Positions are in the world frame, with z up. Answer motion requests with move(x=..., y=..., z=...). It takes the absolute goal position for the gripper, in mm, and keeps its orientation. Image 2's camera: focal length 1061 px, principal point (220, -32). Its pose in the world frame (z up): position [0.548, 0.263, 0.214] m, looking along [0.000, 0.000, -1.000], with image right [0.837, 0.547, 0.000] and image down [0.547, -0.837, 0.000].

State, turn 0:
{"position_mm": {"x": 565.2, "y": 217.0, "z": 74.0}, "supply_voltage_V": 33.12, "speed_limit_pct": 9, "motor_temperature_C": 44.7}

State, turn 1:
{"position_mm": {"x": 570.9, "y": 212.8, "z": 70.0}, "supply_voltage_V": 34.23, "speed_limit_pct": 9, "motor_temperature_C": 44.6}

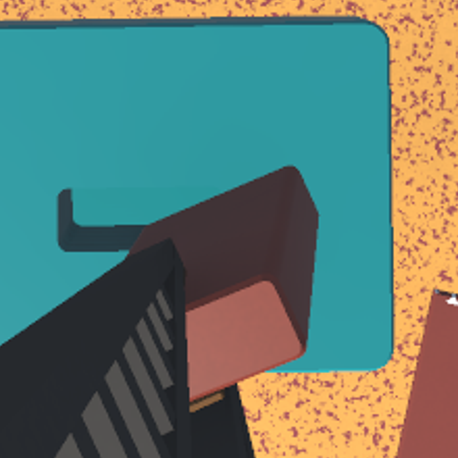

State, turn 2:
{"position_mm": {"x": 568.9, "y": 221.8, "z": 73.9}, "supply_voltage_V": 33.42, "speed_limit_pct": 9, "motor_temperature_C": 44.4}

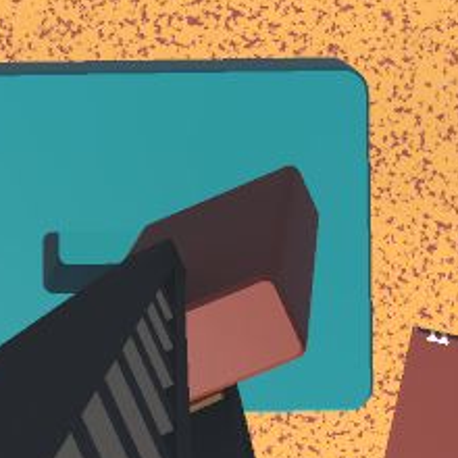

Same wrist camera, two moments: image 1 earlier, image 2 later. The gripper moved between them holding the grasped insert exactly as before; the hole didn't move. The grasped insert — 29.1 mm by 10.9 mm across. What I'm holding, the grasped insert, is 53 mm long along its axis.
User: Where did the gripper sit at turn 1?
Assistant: {"x": 570.9, "y": 212.8, "z": 70.0}
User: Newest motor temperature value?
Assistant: 44.4 C
